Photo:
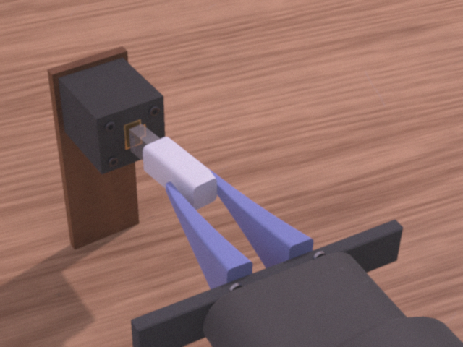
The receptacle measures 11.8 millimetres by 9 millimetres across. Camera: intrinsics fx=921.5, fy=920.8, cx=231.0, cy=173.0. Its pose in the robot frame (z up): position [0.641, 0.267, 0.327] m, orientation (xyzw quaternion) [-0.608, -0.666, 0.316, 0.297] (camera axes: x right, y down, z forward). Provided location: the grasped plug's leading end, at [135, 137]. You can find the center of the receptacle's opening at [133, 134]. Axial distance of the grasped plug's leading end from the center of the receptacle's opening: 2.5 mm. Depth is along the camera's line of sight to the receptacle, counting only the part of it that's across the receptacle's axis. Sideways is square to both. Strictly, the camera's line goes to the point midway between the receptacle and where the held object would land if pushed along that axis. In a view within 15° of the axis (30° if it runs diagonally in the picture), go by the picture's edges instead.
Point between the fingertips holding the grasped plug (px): [187, 179]
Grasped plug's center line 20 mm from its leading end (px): [162, 159]
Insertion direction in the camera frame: [-0.55, -0.53, 0.65]
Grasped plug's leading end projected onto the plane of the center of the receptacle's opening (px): [133, 134]
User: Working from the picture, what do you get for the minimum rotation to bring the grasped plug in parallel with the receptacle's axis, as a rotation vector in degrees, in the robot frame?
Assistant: [0, 0, -6]
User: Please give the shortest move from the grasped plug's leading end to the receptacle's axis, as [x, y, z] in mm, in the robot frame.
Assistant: [0.0, 0.0, -0.1]
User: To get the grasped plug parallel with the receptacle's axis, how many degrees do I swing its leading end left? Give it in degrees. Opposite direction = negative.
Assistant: -5
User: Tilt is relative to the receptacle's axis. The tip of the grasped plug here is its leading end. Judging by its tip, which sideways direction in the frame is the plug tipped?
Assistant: Left
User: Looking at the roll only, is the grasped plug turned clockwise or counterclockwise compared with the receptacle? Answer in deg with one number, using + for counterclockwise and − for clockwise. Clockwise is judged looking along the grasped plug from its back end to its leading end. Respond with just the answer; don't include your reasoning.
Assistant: 0
